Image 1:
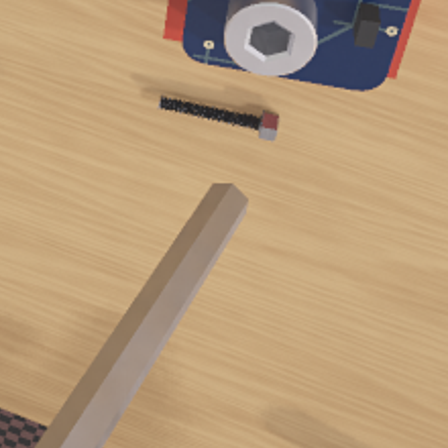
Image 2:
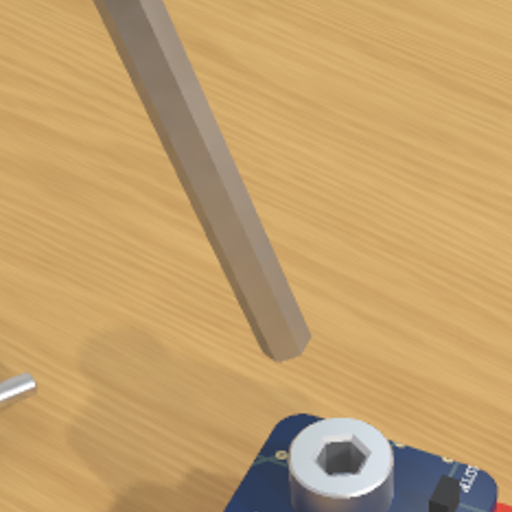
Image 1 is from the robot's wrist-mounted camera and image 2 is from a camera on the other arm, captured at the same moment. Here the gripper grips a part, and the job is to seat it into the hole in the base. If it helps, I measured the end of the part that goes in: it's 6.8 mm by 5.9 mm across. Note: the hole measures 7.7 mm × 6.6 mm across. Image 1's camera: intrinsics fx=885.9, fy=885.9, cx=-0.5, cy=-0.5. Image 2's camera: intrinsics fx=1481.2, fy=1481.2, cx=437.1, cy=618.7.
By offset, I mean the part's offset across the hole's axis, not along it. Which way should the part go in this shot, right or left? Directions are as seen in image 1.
It should go right.

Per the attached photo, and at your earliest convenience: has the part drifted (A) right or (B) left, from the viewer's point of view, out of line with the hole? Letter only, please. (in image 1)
B

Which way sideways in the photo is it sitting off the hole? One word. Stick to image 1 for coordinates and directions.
left

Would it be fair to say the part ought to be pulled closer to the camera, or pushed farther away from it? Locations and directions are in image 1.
pulled

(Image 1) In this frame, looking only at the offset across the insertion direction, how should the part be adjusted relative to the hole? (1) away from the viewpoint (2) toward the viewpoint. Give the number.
2

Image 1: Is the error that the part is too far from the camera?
Yes

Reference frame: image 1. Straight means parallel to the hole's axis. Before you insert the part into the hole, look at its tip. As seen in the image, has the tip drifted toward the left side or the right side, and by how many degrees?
The right side, 19 degrees

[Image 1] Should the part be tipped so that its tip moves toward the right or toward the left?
Its tip should move toward the left.

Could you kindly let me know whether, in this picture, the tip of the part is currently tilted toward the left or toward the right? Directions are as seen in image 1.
The tip is tilted toward the right.
